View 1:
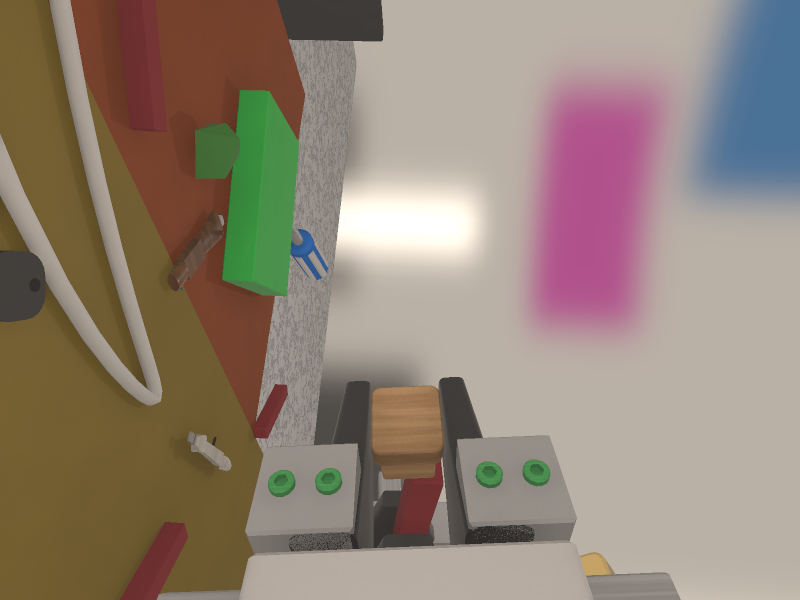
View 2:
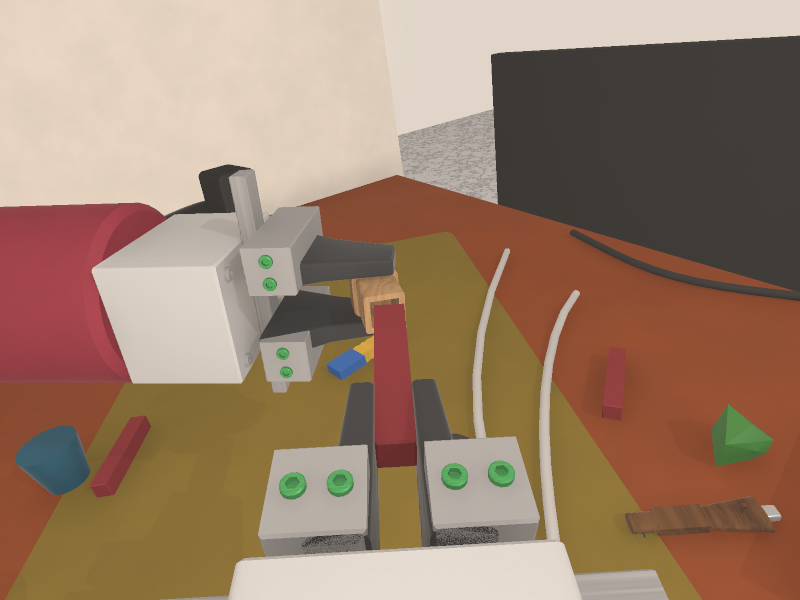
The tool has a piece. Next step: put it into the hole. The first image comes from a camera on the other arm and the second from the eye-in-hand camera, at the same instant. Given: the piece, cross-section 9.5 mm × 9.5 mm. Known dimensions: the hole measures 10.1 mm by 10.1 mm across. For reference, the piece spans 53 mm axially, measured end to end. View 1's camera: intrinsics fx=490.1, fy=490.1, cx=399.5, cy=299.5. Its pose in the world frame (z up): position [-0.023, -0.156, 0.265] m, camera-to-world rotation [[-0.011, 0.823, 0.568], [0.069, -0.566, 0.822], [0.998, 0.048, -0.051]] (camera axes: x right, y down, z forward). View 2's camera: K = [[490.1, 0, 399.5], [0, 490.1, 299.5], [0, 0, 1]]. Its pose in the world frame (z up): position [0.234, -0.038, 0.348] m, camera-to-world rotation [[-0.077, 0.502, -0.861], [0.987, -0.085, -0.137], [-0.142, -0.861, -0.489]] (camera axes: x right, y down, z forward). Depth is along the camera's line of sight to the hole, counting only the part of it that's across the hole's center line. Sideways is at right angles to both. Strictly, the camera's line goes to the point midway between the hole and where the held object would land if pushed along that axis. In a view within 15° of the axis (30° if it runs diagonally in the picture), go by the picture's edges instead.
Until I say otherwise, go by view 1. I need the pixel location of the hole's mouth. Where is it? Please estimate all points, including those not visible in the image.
(407, 452)
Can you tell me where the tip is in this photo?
(426, 468)
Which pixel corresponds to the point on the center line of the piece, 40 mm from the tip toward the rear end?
(410, 527)
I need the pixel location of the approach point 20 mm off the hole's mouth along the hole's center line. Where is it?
(408, 475)
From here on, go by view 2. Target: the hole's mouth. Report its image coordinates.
(385, 313)
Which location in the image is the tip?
(389, 315)
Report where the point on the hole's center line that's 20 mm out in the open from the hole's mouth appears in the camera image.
(399, 343)
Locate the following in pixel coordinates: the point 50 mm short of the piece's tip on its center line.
(395, 444)
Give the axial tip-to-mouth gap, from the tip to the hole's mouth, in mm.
11.7 mm
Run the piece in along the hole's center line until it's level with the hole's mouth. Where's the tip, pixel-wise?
(381, 299)
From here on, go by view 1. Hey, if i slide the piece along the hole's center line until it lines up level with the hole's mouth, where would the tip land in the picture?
(427, 454)
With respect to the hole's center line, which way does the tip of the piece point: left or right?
right
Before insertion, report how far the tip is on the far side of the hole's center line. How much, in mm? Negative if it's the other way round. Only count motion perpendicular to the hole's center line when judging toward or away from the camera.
-0.5
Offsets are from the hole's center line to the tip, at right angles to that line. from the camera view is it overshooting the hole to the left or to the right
to the right
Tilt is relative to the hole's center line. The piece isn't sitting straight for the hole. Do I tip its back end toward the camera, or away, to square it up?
Away
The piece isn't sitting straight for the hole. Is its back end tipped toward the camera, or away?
Toward
